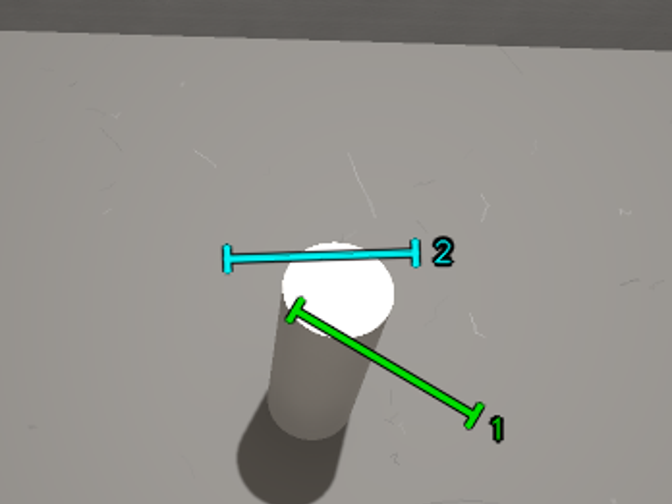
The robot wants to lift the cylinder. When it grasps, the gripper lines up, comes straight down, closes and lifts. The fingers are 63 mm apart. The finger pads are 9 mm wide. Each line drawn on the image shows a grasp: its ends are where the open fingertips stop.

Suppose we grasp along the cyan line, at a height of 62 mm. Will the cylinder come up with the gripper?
No
